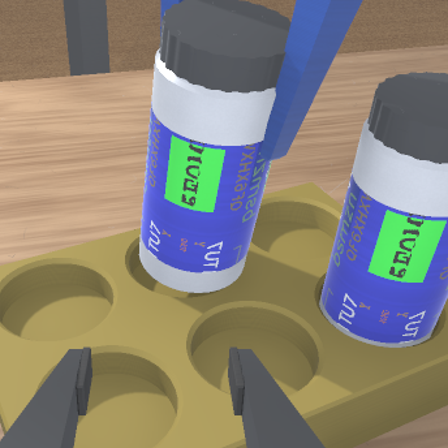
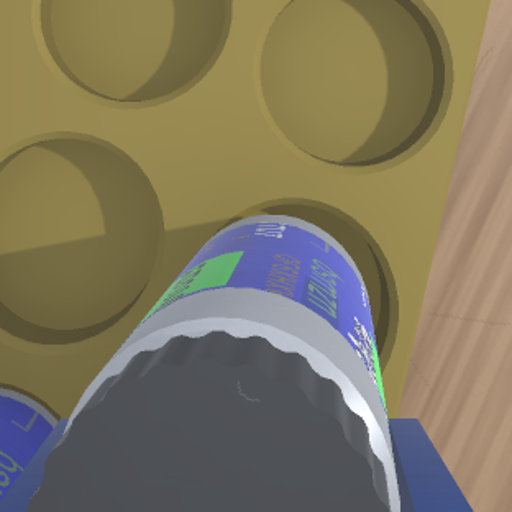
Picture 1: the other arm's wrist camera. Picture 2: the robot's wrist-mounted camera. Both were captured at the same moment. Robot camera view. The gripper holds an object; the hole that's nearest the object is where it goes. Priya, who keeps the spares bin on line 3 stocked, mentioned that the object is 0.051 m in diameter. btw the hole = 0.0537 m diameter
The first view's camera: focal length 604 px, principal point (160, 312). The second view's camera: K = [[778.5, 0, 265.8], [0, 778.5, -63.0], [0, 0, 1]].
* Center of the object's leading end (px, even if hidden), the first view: (191, 257)
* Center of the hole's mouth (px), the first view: (183, 258)
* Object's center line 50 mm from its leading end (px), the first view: (206, 170)
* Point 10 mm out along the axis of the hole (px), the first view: (184, 242)
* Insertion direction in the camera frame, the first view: [0.00, 0.73, 0.68]
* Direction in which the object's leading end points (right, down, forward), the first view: [-0.09, 0.66, 0.74]
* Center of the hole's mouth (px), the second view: (292, 309)
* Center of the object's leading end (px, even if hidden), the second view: (273, 314)
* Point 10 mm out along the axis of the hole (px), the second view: (295, 320)
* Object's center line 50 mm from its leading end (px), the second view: (254, 385)
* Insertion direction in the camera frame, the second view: [-0.04, 0.19, 0.98]
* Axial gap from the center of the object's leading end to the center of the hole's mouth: 3.7 mm
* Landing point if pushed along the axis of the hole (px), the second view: (273, 310)
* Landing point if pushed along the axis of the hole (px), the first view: (191, 263)

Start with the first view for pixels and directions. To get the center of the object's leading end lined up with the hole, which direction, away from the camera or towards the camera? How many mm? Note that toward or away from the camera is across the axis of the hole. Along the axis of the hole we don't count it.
Away, 3.6 mm

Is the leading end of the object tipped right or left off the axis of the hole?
Left

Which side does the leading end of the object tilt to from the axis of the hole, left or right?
Left

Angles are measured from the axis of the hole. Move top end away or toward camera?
away

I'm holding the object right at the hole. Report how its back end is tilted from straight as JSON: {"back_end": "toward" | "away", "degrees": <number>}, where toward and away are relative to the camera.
{"back_end": "toward", "degrees": 5}

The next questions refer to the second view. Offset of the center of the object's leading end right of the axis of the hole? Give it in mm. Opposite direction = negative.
-5.3

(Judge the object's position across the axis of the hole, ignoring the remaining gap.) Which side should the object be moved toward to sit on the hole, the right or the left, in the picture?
right
